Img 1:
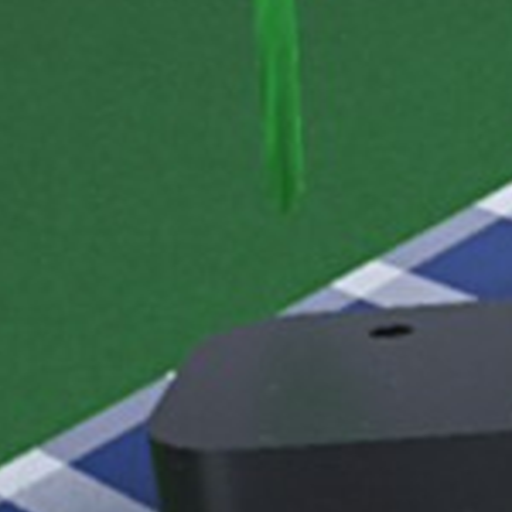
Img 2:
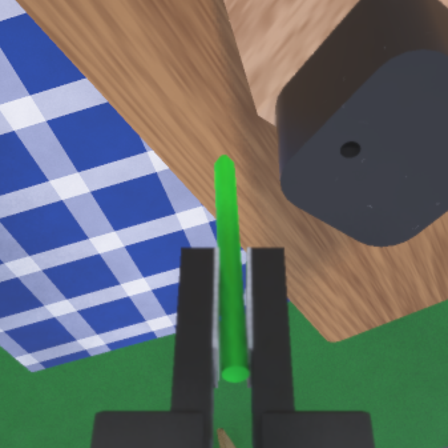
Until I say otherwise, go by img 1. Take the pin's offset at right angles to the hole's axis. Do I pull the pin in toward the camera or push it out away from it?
Pull it in toward the camera, 29.1 mm.

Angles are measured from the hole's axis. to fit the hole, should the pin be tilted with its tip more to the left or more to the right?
right

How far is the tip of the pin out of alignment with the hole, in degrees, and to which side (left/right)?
3 degrees, left

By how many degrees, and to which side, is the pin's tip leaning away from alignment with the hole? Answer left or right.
3 degrees, left

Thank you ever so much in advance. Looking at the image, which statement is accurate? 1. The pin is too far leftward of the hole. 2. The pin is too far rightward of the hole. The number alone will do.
1

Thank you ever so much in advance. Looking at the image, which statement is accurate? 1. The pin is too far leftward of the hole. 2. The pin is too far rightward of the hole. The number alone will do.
1

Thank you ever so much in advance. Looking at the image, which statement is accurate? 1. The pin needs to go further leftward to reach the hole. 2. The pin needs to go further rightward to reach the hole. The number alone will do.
2
